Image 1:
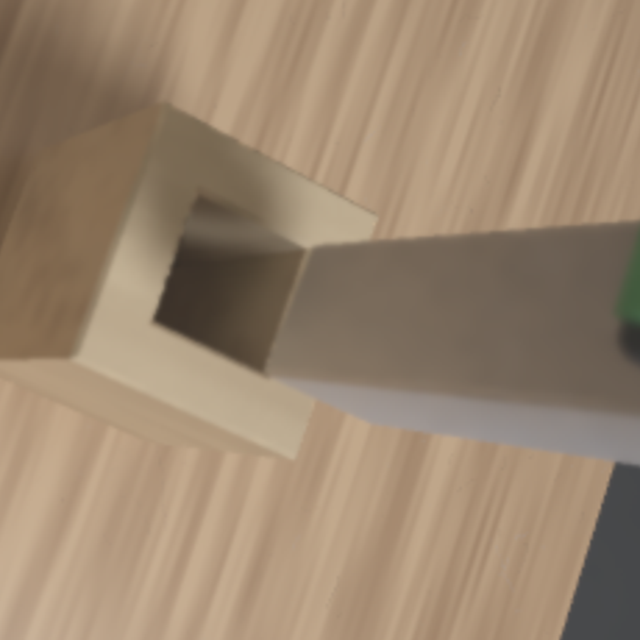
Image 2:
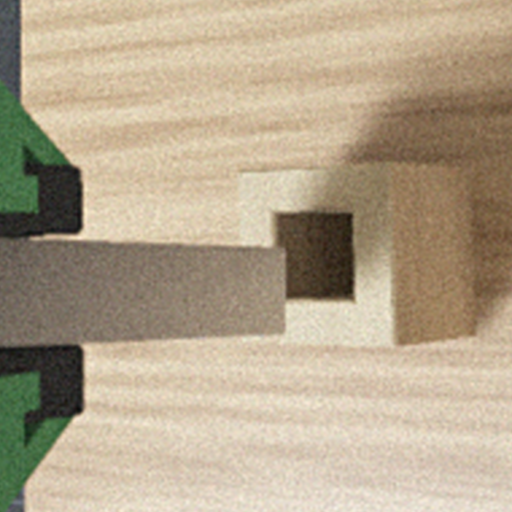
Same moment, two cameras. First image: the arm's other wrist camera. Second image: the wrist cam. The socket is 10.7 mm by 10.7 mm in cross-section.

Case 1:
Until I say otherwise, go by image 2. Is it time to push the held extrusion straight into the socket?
No. Tilt the held extrusion's rear end 3.9 deg nearer to the camera, pivoting on its tip. Move the held extrusion 4 mm toward the top of the picture and 3 mm nearer to the camera. Then guide it straight in.
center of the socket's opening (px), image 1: [233, 283]
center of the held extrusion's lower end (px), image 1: [347, 335]
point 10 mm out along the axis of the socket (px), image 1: [322, 273]
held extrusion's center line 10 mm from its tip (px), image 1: [454, 339]
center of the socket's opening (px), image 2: [312, 255]
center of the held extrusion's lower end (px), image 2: [250, 290]
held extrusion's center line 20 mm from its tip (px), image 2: [134, 291]
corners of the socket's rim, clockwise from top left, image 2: [273, 211], [350, 208], [353, 300], [275, 299]
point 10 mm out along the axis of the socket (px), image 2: [267, 256]
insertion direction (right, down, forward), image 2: [0.60, 0.07, 0.80]
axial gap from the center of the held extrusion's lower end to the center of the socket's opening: 9 mm
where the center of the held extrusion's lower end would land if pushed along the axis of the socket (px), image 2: [292, 288]
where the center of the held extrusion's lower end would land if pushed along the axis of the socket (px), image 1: [262, 338]
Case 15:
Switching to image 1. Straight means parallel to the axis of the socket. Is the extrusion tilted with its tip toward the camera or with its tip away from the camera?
It's tilted 3.3° with its tip away from the camera.
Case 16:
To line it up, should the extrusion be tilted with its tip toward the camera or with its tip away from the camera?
Tilt it 3.3° with its tip toward the camera.
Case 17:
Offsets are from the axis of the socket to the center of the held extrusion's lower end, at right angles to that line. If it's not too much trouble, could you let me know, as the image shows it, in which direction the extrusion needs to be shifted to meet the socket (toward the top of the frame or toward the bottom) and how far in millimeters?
Toward the top of the frame, 4 mm
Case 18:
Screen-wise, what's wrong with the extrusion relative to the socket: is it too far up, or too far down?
It's too far down on the screen.
